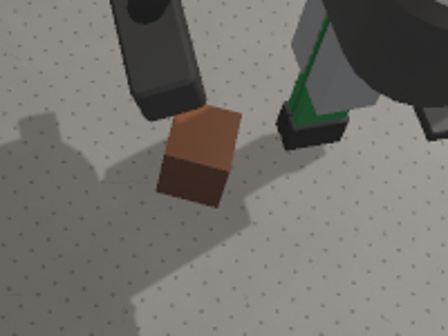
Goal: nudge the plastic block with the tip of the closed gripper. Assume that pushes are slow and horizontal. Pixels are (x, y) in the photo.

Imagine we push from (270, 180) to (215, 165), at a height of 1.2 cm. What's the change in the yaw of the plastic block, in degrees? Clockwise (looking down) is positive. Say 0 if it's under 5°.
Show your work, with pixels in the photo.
In the photo, it goes mostly left.
The center of mass is at (198, 153). Projected to the push's height, it's at (196, 159).
The push's line passes through the center of mass.
Pushing left, through the center of mass, slides it with almost no turn.
Answer: 0
